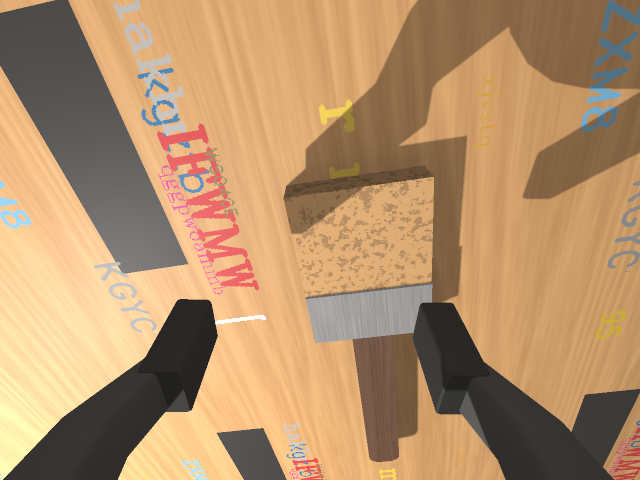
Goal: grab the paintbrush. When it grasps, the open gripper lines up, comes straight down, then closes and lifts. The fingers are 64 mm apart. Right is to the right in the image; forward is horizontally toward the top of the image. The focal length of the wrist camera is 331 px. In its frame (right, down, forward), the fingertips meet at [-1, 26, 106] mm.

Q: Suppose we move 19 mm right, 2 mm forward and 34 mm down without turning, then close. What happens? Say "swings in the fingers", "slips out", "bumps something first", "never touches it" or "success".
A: success

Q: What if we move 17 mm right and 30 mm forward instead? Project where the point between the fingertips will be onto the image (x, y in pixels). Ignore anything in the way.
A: [377, 239]

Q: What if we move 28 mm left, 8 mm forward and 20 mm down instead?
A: [239, 265]

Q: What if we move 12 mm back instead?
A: [315, 346]
